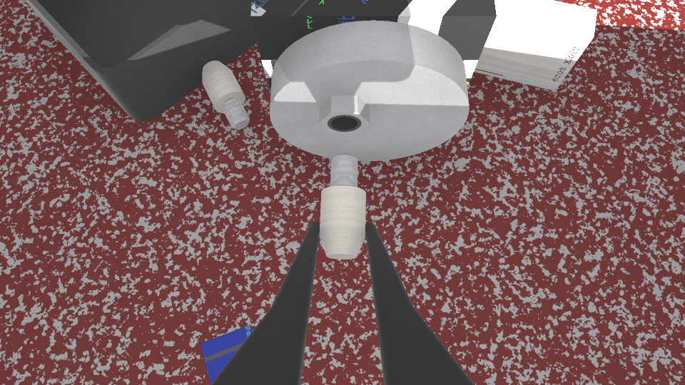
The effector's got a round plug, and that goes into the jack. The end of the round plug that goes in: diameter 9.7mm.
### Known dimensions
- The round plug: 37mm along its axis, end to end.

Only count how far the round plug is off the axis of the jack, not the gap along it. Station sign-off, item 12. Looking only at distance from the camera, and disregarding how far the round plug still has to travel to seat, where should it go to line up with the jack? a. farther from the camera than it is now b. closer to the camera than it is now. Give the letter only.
a

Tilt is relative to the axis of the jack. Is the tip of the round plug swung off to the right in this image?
Yes.

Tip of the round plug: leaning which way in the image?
Right

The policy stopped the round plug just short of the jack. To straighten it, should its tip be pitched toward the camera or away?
Its tip should be pitched away from the camera.

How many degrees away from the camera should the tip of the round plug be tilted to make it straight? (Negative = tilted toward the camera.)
3°

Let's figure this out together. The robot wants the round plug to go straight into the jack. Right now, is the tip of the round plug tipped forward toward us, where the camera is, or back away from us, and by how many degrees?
Forward toward us, 3 degrees.
